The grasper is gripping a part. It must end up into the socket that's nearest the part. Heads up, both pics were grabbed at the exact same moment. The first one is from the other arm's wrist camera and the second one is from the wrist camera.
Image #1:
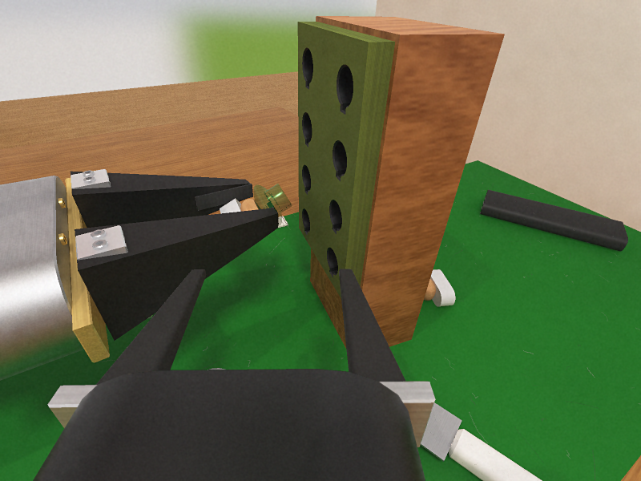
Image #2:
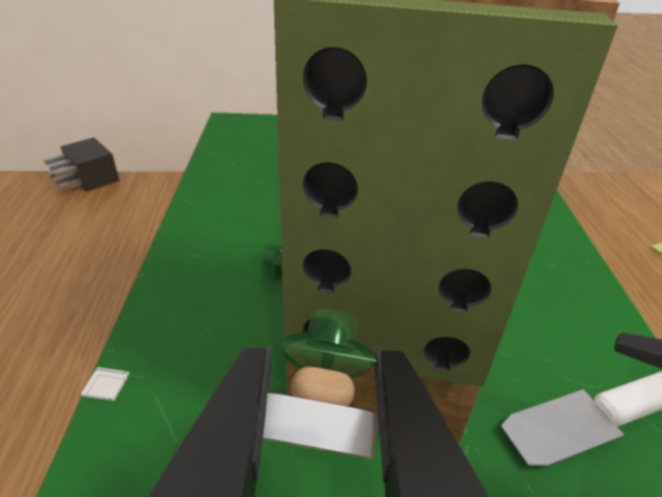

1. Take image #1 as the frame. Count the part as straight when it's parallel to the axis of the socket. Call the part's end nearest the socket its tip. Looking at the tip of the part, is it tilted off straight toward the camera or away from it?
Toward
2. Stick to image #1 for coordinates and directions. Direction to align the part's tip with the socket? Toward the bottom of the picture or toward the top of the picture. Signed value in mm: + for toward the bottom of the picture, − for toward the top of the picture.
-7
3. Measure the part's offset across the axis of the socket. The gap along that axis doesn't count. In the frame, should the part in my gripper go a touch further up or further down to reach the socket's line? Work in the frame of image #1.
up
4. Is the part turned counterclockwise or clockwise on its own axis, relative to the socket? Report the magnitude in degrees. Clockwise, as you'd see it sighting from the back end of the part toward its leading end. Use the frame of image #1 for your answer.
5.5° clockwise
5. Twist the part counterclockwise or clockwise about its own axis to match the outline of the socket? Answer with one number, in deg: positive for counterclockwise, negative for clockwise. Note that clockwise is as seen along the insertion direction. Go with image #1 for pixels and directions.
+5.5
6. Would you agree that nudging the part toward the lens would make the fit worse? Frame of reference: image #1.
Yes
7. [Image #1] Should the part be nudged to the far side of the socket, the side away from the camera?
Yes
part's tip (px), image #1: (284, 193)
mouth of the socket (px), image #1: (306, 178)
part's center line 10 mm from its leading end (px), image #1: (271, 202)
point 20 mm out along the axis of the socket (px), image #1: (275, 182)
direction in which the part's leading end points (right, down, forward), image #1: [0.84, -0.54, 0.01]
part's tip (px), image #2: (335, 316)
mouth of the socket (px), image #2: (326, 268)
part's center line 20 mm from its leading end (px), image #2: (324, 379)
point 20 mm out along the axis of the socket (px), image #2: (315, 310)
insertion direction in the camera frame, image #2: [0.17, -0.61, 0.77]
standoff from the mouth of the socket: 16 mm
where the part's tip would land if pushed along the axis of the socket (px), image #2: (343, 282)
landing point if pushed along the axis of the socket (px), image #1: (309, 189)
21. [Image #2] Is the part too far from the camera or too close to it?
Too far from the camera, by 4 mm.
